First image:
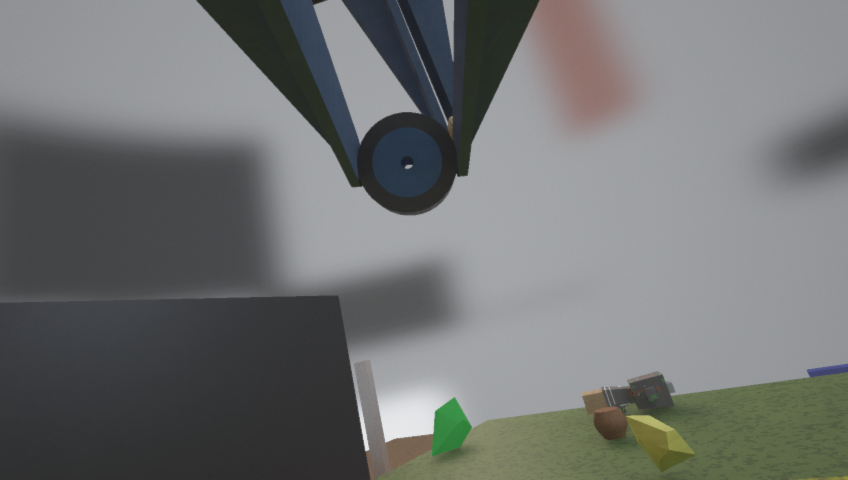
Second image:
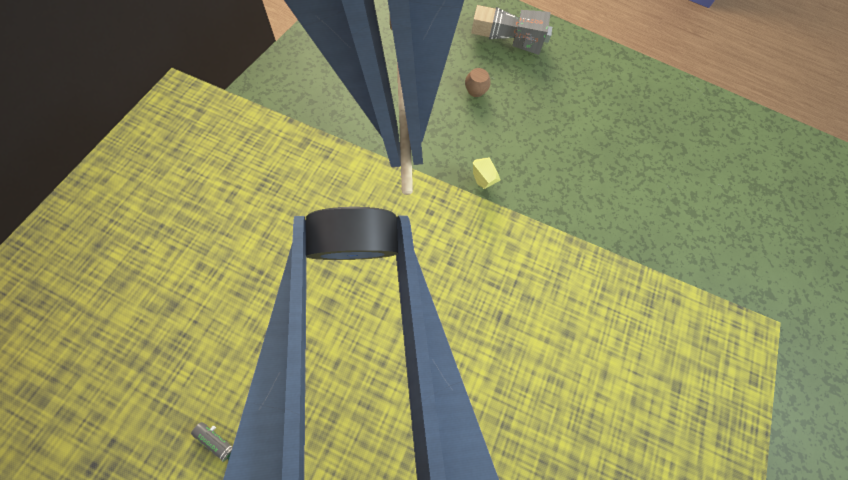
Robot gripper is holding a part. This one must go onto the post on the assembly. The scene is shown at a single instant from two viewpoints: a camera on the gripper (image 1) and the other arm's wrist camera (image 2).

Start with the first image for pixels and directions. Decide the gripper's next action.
Swing the part's tail end 2° down in the image, pivoting on its leading end. Shift the part 18 mm right and 21 mm up in the image. Then push it straight on.
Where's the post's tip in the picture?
[453, 120]
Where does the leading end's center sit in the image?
[409, 170]
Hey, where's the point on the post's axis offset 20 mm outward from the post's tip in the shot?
[456, 105]
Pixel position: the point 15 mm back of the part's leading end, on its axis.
[407, 162]
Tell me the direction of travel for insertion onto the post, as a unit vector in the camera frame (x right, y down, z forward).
[0.02, -0.03, 1.00]
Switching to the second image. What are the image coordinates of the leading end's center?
[351, 216]
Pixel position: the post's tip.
[407, 194]
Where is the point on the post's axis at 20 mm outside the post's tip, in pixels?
[409, 248]
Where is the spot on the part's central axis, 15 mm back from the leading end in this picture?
[352, 253]
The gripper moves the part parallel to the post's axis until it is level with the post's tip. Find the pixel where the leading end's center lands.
[351, 203]
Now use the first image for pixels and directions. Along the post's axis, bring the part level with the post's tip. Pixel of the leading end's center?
[410, 172]
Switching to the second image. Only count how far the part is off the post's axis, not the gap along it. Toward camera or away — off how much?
17 mm away from the camera.
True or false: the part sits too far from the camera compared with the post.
True
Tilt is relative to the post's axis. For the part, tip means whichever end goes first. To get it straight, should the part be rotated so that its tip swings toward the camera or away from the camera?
Toward the camera
